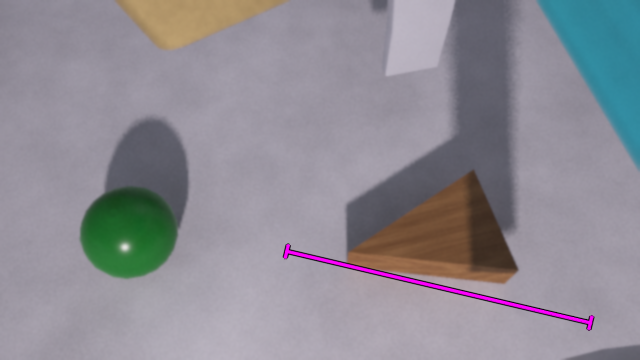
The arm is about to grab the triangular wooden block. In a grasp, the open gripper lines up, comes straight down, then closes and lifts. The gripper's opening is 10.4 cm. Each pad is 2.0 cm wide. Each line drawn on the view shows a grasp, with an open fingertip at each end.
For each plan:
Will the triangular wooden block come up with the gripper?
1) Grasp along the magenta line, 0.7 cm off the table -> Yes.
